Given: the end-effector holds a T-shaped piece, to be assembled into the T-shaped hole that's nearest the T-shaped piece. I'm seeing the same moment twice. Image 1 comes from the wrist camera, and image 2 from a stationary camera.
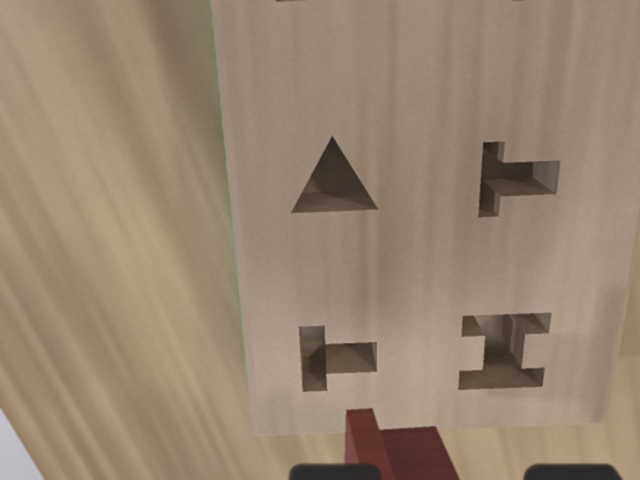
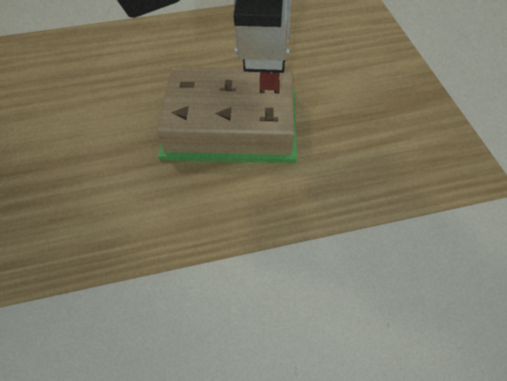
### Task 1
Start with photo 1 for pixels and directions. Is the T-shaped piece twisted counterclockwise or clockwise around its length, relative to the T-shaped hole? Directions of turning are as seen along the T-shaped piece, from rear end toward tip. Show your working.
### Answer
Across its tip, its midline runs from (344, 447) to (434, 441)
Matched to the T-shaped hole, that would run from (344, 449) to (434, 439)
So it's rolled about 3° clockwise
Answer: clockwise
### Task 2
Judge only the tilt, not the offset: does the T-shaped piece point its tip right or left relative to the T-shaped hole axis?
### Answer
left
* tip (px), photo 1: (389, 444)
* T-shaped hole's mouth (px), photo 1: (338, 358)
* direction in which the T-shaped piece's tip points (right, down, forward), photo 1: [-0.09, -0.35, 0.93]
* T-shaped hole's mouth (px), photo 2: (269, 114)
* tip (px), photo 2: (269, 84)
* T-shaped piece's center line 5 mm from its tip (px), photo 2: (269, 78)
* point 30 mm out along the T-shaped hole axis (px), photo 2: (270, 83)
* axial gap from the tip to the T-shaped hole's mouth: 23.8 mm
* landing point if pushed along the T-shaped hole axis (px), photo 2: (268, 108)
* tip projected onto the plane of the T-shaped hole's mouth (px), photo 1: (373, 355)
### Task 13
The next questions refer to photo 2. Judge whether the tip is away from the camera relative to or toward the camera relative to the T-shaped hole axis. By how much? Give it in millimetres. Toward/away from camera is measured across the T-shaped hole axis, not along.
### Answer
away, 6.4 mm
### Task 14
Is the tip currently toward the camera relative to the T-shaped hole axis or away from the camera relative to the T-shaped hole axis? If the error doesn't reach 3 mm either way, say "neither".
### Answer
away
